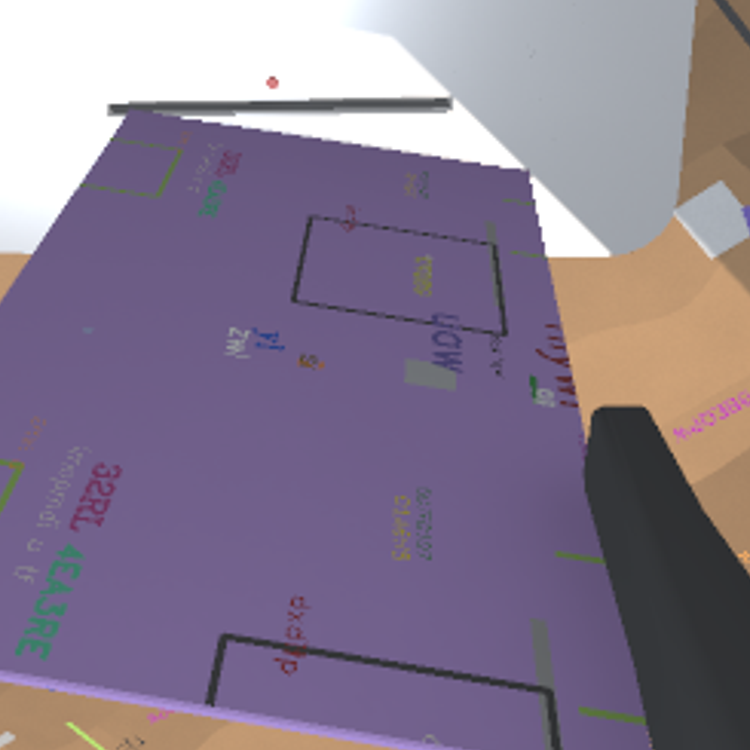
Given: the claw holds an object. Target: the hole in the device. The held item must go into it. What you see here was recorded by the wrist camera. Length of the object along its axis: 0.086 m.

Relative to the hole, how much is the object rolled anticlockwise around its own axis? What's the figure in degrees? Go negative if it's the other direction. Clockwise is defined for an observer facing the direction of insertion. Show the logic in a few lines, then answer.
Across its tip, its midline runs from [140, 113] to [517, 171]
Matched to the hole, that would run from [142, 146] to [522, 136]
So it's rolled about 11° clockwise
=> -11
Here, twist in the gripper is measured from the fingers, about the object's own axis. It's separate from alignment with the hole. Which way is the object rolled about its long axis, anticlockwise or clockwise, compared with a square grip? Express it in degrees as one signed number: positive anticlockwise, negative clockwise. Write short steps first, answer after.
Across its tip, its midline runs from [140, 113] to [517, 171]
Square in the fingers, that would run from [140, 137] to [521, 146]
So it's rolled about 8° clockwise
=> -8
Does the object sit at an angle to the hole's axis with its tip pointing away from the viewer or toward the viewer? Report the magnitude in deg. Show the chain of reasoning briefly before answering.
If it were straight, the object would be seen about 25° from end-on
It's seen about 24° from end-on
Its tail end leans 25 - 24 = 1° toward the viewer, so its tip points away from the viewer
=> 1° away
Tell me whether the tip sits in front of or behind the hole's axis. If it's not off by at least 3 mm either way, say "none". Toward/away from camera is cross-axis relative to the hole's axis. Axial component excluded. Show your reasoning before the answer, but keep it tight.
Tip at [328, 141], hole at [275, 107]
Gap along the axis ≈ 24.1 mm
Pushed straight in, it lands at [346, 79]
Its miss has a component of 51.2 px toward the viewer
Scale that way ≈ 5.93 px/mm
Offset = 51.2 / 5.93 = 8.6 mm
=> In front
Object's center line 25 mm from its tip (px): [309, 231]
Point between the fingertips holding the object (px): [256, 441]
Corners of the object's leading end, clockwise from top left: [140, 110], [518, 168], [517, 174], [140, 116]
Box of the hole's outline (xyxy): [113, 99, 443, 114]
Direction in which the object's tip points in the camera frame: [0.10, -0.44, 0.89]
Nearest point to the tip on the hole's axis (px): [246, 172]
